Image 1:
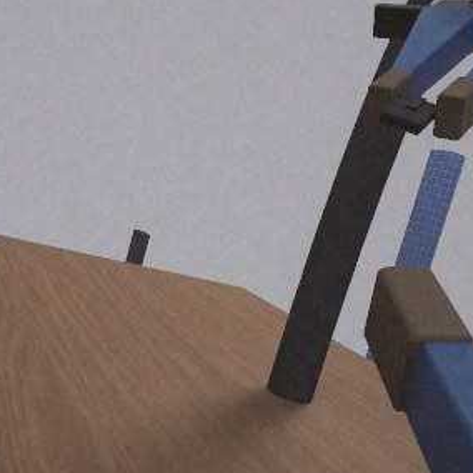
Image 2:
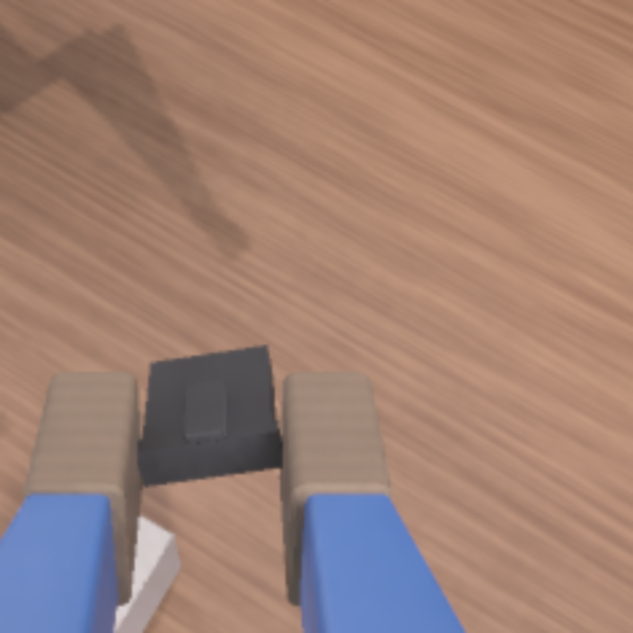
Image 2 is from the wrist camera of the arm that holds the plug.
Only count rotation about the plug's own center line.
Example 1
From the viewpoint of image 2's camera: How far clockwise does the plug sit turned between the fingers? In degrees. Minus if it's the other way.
-10
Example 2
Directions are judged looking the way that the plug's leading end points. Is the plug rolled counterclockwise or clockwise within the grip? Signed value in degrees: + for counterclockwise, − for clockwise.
10
